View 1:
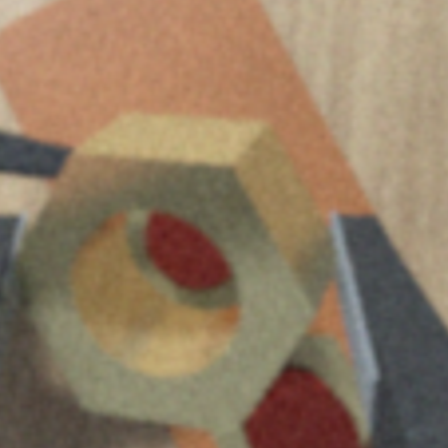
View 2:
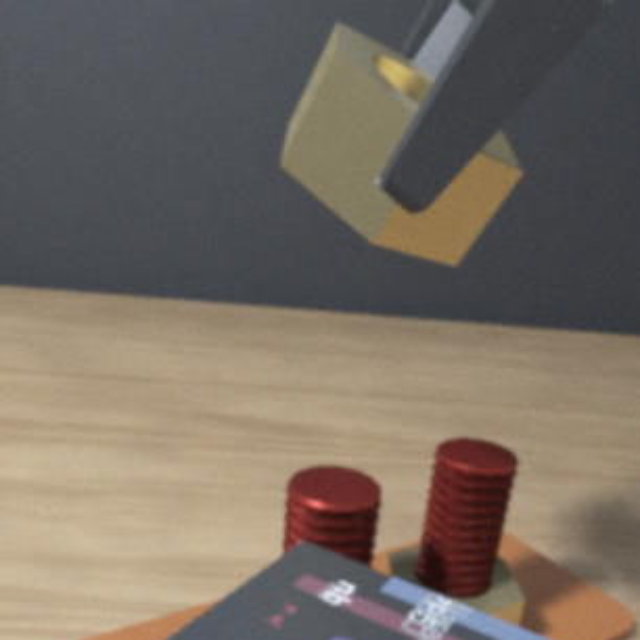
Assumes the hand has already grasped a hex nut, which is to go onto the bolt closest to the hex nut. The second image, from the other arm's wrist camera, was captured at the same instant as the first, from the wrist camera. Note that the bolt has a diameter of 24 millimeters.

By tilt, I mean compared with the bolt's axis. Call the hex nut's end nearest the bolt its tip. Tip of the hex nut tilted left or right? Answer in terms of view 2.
Left
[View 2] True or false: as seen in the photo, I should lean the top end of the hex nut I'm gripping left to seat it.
True
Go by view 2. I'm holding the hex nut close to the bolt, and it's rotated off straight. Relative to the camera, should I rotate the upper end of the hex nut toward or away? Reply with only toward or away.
away
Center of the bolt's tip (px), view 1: x=199, y=235
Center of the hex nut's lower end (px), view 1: x=199, y=237
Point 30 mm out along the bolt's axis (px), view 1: x=199, y=232
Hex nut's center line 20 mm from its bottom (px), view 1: x=155, y=293
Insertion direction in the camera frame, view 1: [0.00, 0.17, 0.99]
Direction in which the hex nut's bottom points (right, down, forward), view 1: [0.30, -0.23, 0.92]
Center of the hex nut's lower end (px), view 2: x=370, y=195
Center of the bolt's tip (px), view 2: x=335, y=484
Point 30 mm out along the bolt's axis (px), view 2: x=346, y=363
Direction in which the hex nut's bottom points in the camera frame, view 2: [-0.49, 0.62, 0.61]
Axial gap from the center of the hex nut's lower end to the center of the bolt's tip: 65 mm
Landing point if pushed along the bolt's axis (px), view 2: x=341, y=484
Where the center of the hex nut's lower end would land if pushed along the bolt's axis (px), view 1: x=197, y=242
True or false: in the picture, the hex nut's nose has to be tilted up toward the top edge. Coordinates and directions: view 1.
False
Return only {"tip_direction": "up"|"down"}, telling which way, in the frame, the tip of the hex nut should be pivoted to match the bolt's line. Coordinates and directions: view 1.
{"tip_direction": "down"}
